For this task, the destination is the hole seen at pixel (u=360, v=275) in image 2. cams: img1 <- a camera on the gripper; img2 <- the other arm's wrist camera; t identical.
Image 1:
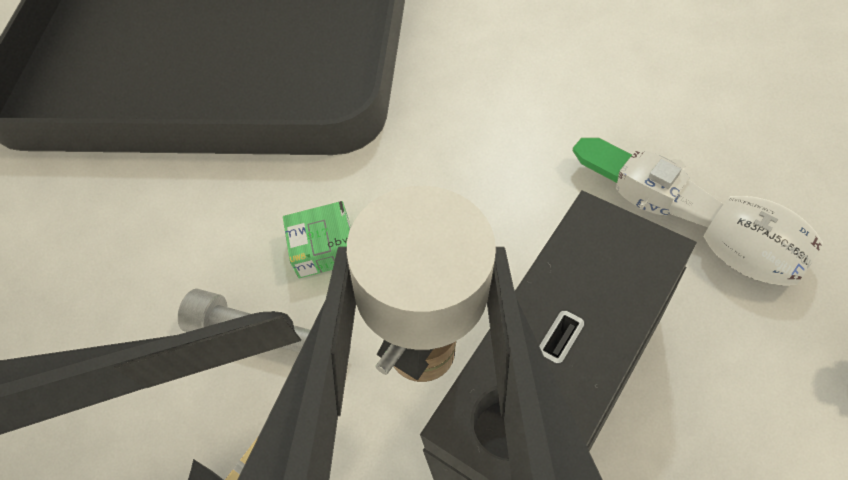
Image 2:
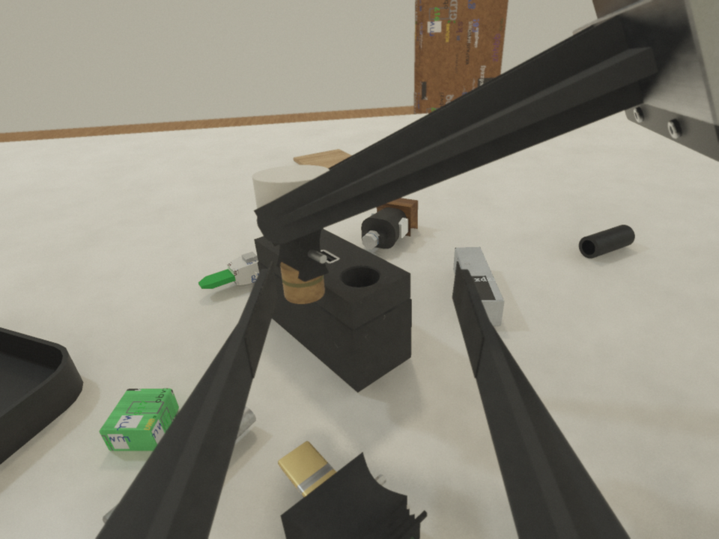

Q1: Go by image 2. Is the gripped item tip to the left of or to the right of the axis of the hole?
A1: Left
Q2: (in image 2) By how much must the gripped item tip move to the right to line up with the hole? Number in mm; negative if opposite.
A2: 25.6
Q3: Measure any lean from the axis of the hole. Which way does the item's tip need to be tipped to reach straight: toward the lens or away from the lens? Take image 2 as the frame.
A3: Away from the lens, by 5°.
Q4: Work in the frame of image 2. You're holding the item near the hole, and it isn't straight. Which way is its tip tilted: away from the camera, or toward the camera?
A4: toward
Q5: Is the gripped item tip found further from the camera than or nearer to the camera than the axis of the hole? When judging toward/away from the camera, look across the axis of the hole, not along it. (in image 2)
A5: Nearer
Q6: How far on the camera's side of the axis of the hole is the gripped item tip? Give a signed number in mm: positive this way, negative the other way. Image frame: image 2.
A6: 13.2
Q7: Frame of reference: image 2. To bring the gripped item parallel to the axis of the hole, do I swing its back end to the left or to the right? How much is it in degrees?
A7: 1° left
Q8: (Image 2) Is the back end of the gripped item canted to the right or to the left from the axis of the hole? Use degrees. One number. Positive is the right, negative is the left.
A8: 1
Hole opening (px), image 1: (509, 421)
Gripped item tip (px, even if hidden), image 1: (422, 351)
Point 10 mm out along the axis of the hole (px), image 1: (510, 408)
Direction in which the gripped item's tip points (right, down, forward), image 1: [0.00, 0.53, 0.85]
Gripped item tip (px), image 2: (304, 294)
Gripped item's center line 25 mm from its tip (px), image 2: (298, 240)
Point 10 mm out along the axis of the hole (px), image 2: (359, 257)
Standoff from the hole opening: 1.4 mm
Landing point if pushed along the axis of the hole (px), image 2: (305, 297)
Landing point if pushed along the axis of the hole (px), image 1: (422, 353)
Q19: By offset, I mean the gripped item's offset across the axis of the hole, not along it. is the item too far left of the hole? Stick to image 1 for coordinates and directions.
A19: yes
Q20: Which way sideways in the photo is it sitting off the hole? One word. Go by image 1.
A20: left
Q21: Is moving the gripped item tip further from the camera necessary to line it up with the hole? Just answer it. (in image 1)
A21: No
